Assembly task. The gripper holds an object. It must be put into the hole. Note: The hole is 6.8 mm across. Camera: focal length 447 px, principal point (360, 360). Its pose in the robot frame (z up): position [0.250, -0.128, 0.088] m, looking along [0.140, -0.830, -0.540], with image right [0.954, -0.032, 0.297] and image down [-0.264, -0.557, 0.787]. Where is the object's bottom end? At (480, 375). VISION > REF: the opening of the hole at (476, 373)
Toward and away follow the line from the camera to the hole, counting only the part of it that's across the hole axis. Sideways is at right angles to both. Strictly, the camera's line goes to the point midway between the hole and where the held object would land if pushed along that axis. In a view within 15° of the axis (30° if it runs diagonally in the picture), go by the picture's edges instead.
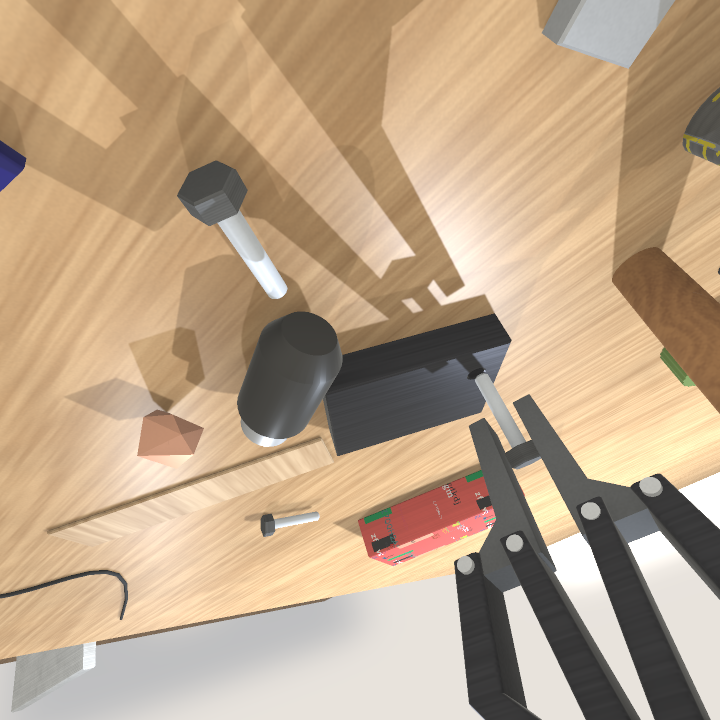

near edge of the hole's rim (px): (474, 370)
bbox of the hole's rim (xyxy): [468, 368, 484, 379]
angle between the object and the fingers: 31°
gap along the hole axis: 1.5 mm
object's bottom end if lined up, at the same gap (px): (478, 377)
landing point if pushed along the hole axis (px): (478, 372)

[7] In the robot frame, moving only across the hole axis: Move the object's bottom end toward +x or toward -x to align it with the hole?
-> -x

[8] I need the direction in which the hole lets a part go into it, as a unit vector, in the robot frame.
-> [0.00, 0.00, -1.00]

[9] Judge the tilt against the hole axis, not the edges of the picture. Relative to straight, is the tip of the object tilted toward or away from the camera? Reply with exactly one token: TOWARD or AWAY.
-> TOWARD

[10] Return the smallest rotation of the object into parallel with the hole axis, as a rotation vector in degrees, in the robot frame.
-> [-5, -3, 0]

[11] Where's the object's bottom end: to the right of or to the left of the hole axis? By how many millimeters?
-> 0.9 mm right

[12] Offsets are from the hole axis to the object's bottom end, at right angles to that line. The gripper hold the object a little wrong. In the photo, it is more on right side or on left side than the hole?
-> Right side

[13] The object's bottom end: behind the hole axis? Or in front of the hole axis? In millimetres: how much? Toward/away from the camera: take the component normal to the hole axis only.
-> 0.2 mm in front
